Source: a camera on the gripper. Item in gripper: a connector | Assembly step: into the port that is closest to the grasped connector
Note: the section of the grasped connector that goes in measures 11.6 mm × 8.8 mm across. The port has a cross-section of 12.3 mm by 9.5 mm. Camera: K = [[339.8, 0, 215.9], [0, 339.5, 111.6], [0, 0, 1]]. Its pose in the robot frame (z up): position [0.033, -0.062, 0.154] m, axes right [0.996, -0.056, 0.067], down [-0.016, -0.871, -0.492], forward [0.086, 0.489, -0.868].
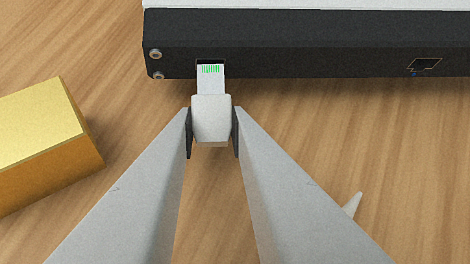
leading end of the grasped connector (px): (210, 67)
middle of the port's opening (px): (210, 64)
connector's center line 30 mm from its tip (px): (212, 133)
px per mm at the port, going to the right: 2.3
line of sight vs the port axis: 53 degrees
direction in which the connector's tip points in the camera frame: [-0.03, -0.96, 0.29]
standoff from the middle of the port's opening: 1 mm
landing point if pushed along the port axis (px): (210, 64)
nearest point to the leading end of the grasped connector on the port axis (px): (210, 66)
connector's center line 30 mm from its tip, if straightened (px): (213, 127)

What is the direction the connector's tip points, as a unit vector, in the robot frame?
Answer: [0.01, 0.98, 0.21]

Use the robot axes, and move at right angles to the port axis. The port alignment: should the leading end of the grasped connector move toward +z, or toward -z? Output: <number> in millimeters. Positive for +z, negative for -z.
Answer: 0

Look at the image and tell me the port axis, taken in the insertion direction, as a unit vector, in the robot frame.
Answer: [0.00, 1.00, 0.00]

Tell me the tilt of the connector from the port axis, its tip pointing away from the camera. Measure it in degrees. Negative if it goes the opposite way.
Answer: -12

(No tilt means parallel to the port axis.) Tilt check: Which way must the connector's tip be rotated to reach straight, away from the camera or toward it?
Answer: The tip must be rotated 12° away from the camera.

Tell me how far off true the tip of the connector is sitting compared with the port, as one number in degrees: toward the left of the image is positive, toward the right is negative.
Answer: -2°

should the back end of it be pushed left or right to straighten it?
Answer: right
